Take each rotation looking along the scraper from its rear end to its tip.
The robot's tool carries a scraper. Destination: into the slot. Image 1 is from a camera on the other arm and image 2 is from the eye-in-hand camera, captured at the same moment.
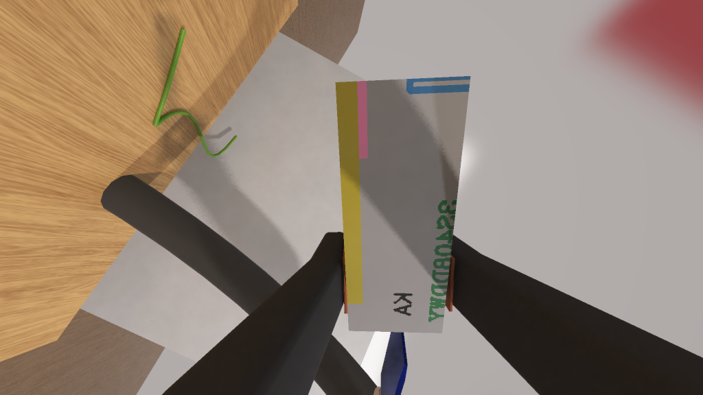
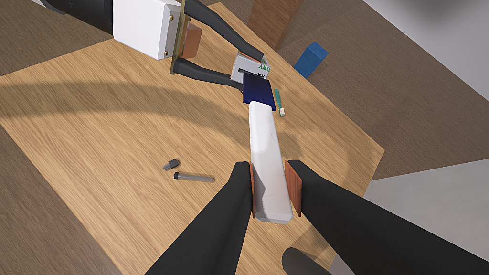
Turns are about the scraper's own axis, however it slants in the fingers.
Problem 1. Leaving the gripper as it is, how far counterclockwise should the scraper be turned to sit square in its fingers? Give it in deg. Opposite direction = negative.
20

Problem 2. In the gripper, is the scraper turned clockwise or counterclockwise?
Clockwise
